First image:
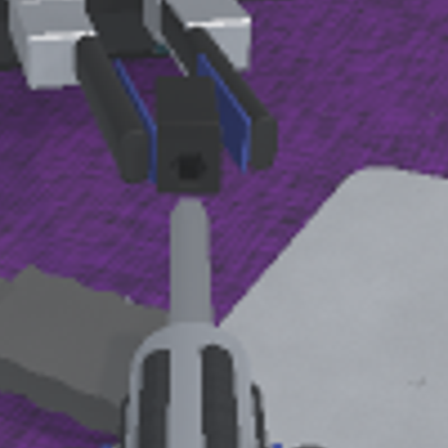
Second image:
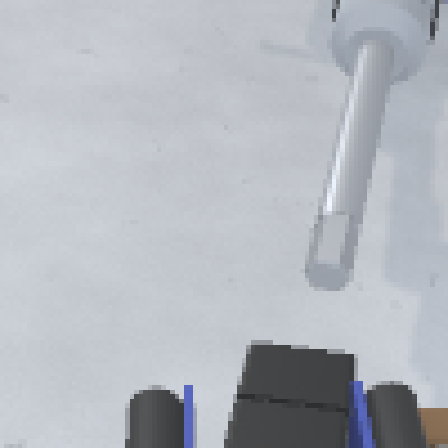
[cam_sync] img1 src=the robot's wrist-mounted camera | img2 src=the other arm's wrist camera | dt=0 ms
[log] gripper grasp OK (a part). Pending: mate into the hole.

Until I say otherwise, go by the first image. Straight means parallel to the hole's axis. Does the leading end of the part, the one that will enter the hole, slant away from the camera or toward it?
away

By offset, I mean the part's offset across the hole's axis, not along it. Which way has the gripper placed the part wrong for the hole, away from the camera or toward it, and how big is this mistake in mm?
Toward the camera, 1.3 mm.

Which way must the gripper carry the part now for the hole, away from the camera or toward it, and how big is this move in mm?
Away from the camera, 1.3 mm.

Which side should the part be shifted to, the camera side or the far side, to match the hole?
The far side, 1.3 mm.
